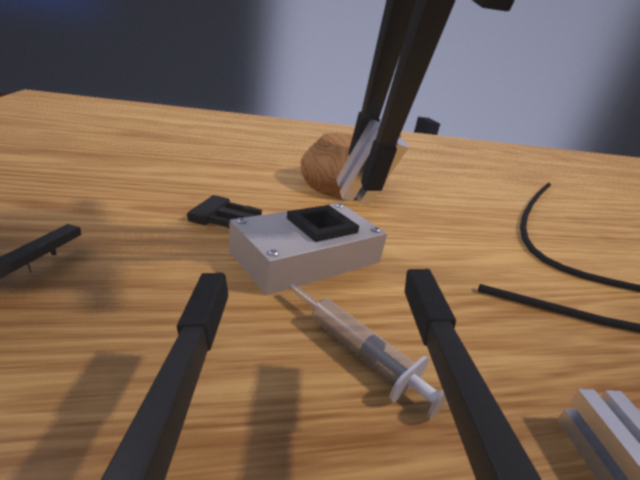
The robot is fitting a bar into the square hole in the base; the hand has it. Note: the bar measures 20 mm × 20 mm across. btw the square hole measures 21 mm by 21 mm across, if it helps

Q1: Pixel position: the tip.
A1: [352, 192]

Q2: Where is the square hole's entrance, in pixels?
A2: [323, 218]

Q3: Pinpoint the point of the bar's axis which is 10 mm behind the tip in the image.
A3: [359, 180]

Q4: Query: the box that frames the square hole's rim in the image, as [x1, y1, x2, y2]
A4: [301, 209, 345, 227]

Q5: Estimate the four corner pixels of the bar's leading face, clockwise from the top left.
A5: [336, 179], [362, 186], [368, 205], [342, 198]

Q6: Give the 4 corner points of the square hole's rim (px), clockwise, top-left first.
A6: [301, 213], [326, 209], [345, 222], [319, 227]

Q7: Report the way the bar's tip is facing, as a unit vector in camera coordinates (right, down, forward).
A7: [-0.42, 0.65, 0.63]

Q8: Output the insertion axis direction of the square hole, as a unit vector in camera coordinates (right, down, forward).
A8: [-0.15, 0.86, 0.48]

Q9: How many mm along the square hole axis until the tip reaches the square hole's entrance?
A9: 16.5 mm

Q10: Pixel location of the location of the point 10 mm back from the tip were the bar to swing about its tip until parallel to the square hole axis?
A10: [355, 177]

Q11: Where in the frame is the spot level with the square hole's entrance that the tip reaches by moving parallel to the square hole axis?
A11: [348, 215]

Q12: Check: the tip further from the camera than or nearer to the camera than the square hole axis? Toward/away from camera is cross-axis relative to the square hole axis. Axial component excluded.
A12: further

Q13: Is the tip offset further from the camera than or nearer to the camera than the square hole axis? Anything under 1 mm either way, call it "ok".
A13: further

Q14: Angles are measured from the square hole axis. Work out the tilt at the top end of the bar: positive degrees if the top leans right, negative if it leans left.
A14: +18°

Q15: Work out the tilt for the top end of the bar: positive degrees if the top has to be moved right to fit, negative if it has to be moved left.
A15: -18°

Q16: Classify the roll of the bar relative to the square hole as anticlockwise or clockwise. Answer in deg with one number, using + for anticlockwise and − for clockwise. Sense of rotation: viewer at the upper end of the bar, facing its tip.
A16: -21

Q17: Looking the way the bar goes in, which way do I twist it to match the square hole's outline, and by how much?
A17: Counterclockwise, 21°

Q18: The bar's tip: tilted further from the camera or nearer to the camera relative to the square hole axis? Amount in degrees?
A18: 12 deg further

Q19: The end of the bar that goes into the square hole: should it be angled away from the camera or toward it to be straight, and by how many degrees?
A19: Toward the camera, 12°

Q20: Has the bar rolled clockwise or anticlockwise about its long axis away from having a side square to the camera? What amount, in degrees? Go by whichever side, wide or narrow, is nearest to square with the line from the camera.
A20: 31 deg anticlockwise
